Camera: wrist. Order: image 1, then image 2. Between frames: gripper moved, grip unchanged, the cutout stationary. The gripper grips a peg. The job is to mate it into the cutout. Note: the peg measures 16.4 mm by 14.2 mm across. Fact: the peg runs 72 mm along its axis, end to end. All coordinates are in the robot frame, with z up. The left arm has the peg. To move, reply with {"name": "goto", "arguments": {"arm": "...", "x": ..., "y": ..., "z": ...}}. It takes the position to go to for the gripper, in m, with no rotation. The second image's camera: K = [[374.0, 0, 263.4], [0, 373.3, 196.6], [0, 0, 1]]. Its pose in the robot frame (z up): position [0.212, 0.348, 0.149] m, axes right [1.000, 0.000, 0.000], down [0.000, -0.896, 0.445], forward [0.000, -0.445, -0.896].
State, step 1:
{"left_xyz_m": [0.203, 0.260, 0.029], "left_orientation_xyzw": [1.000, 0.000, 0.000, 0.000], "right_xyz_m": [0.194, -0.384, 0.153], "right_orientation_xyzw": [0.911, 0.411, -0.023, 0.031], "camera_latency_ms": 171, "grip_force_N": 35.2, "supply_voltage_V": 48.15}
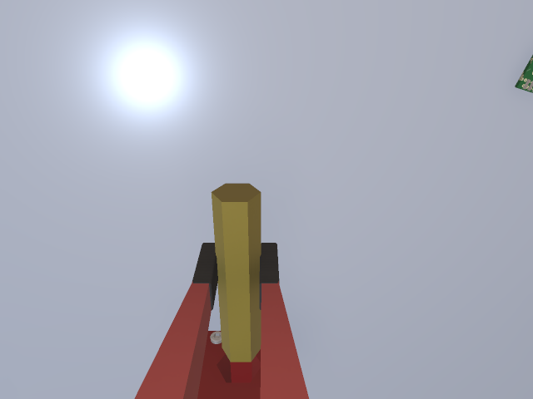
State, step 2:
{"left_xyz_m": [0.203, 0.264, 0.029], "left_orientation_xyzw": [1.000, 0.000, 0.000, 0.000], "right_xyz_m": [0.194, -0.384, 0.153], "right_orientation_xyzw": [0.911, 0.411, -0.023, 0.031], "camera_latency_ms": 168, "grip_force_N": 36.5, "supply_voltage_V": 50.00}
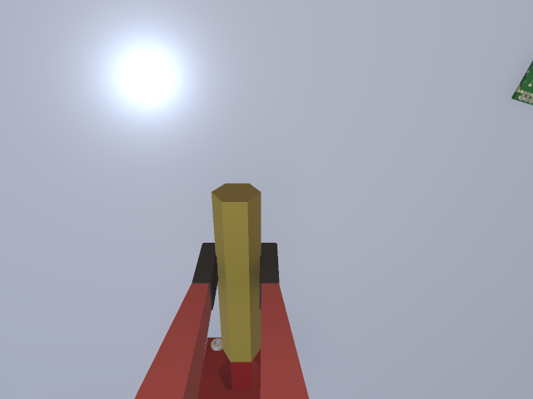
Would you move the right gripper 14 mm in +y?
{"name": "goto", "arguments": {"arm": "right", "x": 0.194, "y": -0.370, "z": 0.153}}
